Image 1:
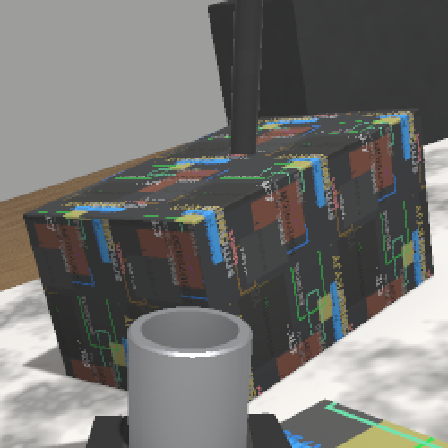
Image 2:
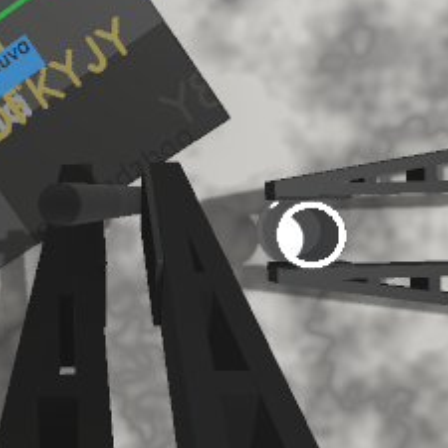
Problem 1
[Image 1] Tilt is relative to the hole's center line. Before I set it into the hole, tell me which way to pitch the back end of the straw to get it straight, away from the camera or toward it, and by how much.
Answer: Toward the camera by 7°

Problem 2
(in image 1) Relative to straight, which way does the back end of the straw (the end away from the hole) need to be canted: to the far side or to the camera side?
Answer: Camera side

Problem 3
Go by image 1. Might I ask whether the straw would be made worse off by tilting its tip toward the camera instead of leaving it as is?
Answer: Yes

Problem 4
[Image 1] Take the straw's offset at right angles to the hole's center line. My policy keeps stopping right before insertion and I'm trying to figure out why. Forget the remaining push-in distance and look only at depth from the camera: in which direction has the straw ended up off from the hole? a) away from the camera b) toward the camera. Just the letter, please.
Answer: a

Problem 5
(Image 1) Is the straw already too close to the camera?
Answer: No

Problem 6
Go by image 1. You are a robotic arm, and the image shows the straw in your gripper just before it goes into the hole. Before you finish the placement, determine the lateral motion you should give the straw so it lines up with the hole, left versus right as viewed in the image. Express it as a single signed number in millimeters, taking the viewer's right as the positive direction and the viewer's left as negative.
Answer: -7.3 mm

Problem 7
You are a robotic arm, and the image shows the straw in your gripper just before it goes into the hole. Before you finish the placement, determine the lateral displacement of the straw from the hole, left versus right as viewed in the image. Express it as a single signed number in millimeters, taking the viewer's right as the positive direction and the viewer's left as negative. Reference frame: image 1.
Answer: +7.3 mm
